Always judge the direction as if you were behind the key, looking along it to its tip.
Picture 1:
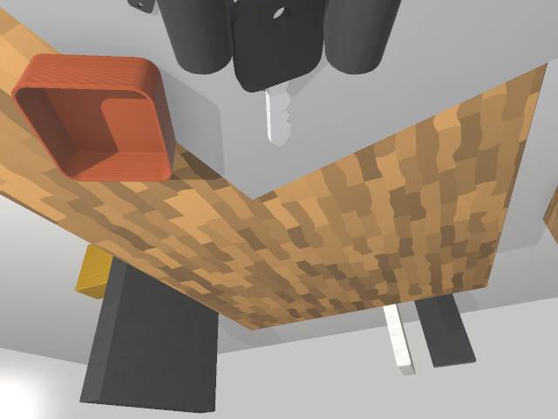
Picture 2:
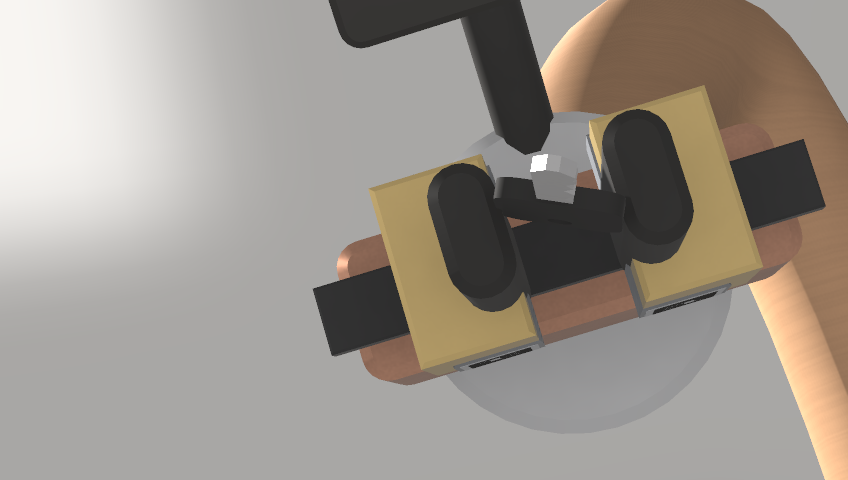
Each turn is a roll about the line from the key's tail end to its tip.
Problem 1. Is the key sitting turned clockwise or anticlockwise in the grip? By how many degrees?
26° anticlockwise
